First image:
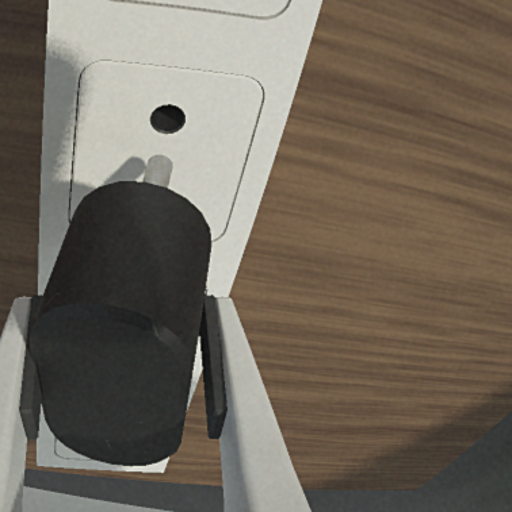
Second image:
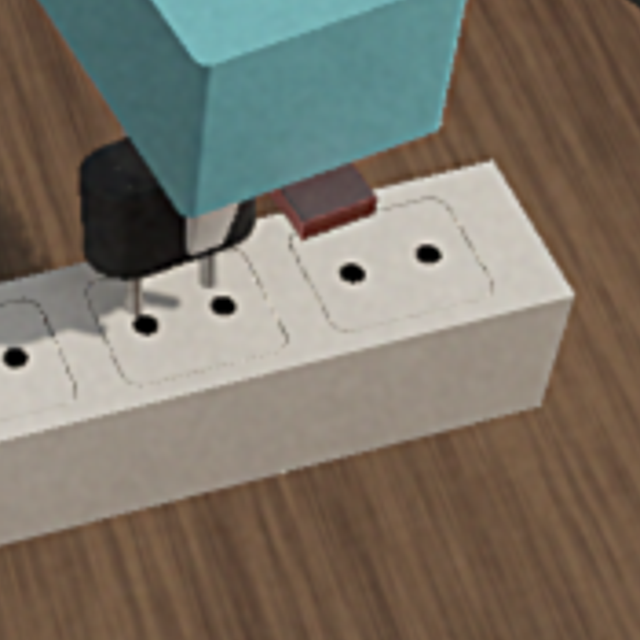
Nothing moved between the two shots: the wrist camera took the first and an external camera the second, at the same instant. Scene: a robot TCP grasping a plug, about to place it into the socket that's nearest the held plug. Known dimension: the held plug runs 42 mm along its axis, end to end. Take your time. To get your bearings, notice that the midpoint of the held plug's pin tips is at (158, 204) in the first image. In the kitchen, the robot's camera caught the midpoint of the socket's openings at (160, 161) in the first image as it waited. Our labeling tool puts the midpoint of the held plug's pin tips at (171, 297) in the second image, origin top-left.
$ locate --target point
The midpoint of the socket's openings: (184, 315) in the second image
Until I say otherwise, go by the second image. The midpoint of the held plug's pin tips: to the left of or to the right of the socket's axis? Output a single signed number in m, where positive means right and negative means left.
-0.003
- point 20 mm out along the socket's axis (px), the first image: (165, 235)
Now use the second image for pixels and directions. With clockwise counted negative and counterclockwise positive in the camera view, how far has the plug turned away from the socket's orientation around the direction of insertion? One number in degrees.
+6°
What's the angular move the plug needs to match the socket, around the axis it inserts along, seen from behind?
6 degrees clockwise
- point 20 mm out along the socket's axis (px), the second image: (191, 260)
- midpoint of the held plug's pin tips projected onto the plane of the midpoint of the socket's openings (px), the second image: (169, 319)
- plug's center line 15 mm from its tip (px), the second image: (170, 247)
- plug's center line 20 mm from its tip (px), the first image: (138, 286)
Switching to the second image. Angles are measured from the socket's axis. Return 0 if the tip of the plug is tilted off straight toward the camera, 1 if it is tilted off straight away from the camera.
0
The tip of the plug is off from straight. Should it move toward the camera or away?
away
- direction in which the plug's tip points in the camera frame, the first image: [0.20, -0.71, 0.67]
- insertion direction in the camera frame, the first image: [0.00, -0.72, 0.69]
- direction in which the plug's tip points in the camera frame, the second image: [0.16, 0.75, 0.64]
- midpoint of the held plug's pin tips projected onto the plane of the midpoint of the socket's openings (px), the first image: (156, 177)
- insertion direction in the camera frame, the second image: [0.08, 0.62, 0.78]
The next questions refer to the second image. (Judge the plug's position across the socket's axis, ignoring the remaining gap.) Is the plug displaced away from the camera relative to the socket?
No
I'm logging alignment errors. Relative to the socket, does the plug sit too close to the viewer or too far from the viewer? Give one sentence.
It sits too close to the viewer.
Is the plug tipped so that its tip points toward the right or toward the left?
Its tip points toward the right.
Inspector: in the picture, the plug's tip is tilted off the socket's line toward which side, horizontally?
Right
